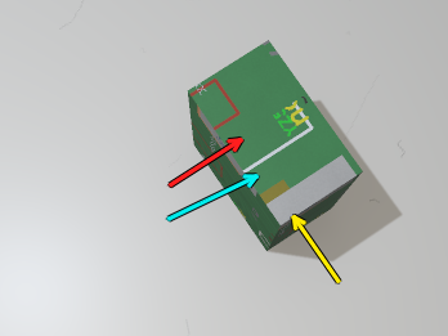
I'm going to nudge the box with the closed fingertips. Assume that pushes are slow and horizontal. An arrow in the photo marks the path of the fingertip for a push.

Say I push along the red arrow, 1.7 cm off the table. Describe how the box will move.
It slides, and turns clockwise by about 20° (seen from above).
